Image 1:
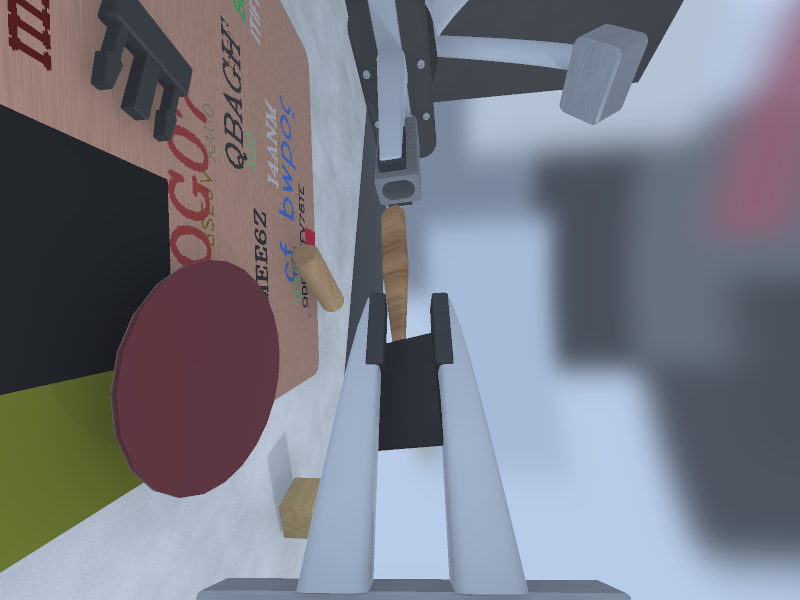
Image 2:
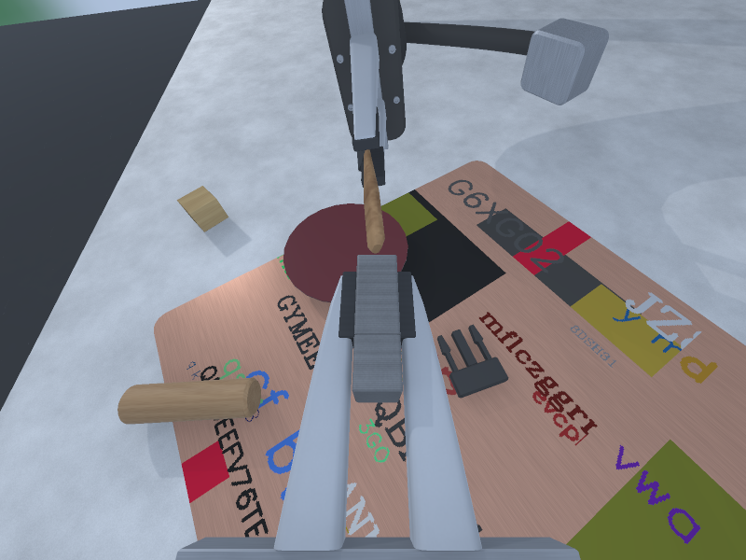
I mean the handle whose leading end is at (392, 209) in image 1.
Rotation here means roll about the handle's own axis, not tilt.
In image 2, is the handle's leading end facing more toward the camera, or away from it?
Toward

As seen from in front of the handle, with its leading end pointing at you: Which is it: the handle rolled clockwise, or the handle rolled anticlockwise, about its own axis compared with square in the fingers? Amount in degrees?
26.9° clockwise

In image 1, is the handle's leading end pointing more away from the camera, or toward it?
Away
